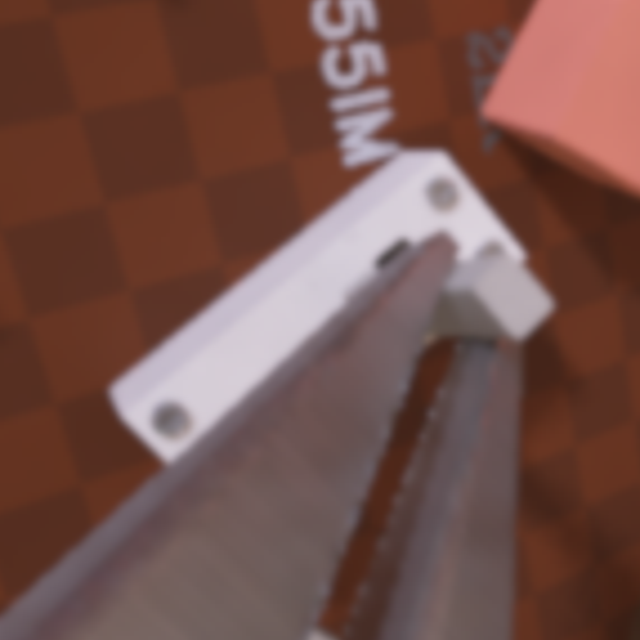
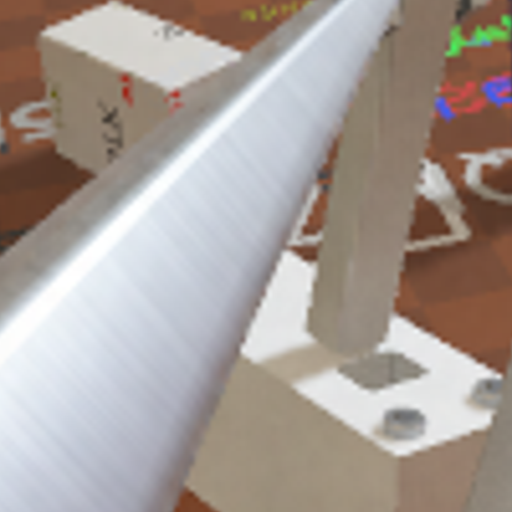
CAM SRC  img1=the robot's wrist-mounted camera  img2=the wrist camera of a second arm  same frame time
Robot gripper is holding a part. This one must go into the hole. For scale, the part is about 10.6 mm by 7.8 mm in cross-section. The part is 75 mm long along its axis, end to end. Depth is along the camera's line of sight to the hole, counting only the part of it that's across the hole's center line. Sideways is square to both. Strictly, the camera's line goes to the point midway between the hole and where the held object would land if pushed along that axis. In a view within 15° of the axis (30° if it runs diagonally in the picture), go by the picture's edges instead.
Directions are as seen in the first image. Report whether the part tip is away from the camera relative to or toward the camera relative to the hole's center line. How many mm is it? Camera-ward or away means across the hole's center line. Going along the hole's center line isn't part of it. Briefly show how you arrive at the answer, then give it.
The first image: tip at [373, 301], hole at [406, 270]
The second image: tip at [345, 335], hole at [382, 370]
Let g be the gap along the axis, d the offset away from the first image's camera, and s the offset downward in the first image
s ≈ 7.8 mm
In the first image it looks -3.9 mm out along the axis: 0.28 g + 0.96 d - 0.05 s = -3.9
In the second image it looks 4.7 mm out along the axis: 0.89 g - 0.42 d + 0.16 s = 4.7
Solving: g = 1.9 mm, d = -4.2 mm
So: 4.2 mm toward

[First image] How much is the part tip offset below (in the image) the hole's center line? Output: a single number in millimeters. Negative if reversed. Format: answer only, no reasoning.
7.8
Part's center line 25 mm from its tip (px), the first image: [411, 299]
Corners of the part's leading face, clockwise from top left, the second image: [301, 328], [357, 318], [389, 342], [333, 353]
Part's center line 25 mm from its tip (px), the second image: [376, 178]
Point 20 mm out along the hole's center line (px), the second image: [391, 241]
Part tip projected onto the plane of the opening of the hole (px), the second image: [344, 346]
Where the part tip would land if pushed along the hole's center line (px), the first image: [371, 300]
